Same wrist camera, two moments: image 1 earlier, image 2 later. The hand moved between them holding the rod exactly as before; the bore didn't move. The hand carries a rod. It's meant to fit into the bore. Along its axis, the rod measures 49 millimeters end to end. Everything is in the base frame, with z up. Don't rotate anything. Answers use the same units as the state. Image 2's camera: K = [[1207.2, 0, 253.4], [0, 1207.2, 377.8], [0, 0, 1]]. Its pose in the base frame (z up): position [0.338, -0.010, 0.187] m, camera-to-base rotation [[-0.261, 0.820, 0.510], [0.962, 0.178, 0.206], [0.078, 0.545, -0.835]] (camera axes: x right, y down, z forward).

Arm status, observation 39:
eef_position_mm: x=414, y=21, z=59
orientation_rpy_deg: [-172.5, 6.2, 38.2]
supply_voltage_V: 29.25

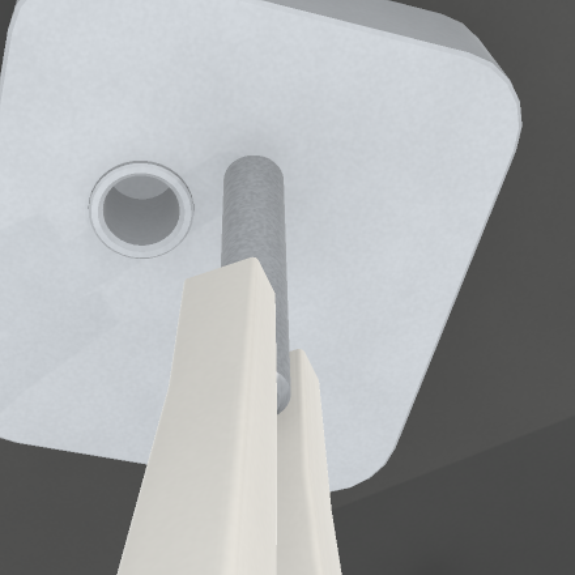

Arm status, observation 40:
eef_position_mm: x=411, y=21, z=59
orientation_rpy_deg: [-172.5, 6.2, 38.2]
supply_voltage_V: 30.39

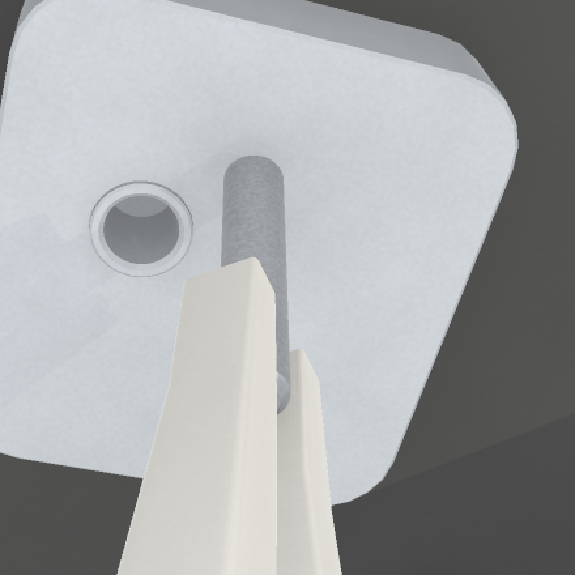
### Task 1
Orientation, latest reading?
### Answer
[-172.5, 6.2, 38.2]
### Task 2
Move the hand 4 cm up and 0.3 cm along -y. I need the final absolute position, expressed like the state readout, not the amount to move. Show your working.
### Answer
Now at x=411, y=21, z=59
Move by x=0, y=-3, z=40
x: 411 + 0 = 411
y: 21 - 3 = 18
z: 59 + 40 = 99
Final answer: x=411, y=18, z=99
